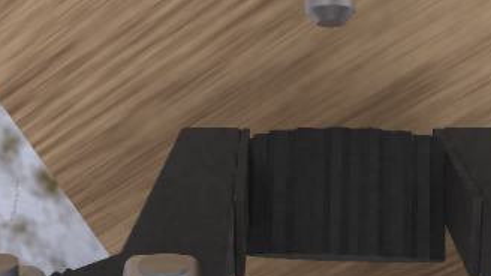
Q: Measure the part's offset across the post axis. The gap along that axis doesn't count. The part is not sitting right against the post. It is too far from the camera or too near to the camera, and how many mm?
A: Too far from the camera, by 3.2 mm.
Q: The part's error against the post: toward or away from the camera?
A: Away
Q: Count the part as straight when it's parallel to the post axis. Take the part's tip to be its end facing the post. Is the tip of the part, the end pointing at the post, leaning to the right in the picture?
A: Yes
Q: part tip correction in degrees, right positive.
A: -2.0
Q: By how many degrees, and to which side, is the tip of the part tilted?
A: 2.0° to the right
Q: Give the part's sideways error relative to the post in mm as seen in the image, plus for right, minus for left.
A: +2.0 mm
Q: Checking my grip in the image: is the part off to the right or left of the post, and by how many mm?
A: Right, 2.0 mm
